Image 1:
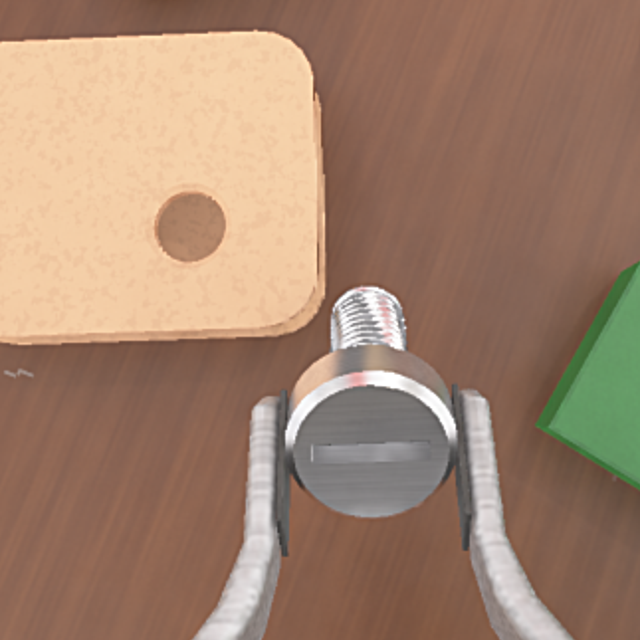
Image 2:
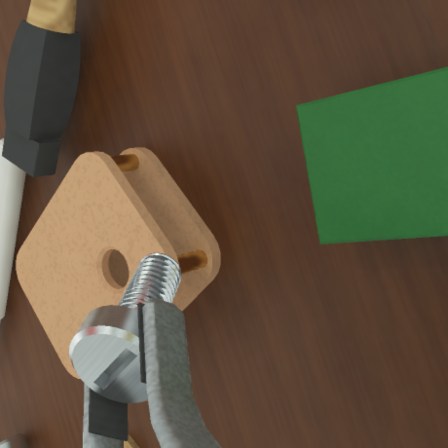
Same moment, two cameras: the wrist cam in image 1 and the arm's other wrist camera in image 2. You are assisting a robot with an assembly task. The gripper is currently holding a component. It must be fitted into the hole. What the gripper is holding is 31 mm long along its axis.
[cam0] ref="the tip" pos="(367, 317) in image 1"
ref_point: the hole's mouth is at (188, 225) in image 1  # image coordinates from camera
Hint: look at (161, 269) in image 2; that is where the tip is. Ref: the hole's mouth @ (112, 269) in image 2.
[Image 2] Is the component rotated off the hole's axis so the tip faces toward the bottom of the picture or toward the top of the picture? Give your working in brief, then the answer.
Tip at (161, 269)
30 mm back along its center line: (116, 366)
If it were straight, that would be at (53, 301)
The difference has a component of 79.1 px toward the bottom of the picture
At about 5.43 px/mm, that's 79.1 / 5.43 = 14.6 mm
Its tail end leans asin(14.6 / 30) = 29° that way, so its tip points toward the top of the picture
Answer: Up
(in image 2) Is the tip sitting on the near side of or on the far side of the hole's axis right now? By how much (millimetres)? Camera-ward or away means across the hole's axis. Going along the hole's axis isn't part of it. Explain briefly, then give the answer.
Image 2: tip at (161, 269), hole at (112, 269)
Image 1: tip at (367, 317), hole at (188, 225)
Let g be the gap along the axis, d the offset away from image 2's camera, and s the offset downward in image 2
s ≈ 3.2 mm
In image 2 it looks -10.5 mm out along the axis: 0.76 g + 0.65 d - 0.01 s = -10.5
In image 1 it looks -26.5 mm out along the axis: 0.25 g + 0.92 d - 0.29 s = -26.5
Solving: g = 13.0 mm, d = -31.3 mm
Answer: Near side, 31.3 mm
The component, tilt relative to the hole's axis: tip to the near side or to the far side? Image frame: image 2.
Far side
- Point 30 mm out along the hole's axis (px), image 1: (142, 185)
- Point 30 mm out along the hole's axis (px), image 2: (20, 294)
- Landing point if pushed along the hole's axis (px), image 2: (198, 259)
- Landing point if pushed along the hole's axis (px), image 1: (369, 324)
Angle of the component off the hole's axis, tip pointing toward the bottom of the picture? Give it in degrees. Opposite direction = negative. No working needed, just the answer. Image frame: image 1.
-33
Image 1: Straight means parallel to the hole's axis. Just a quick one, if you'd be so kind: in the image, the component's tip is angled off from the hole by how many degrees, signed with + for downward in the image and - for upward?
-33°
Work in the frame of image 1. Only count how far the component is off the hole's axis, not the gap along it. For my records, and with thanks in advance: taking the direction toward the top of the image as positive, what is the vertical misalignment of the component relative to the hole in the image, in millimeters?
-15.0 mm
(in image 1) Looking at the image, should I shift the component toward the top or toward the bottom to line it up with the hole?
Shift it toward the top of the image.
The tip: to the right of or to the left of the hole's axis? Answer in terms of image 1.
Right
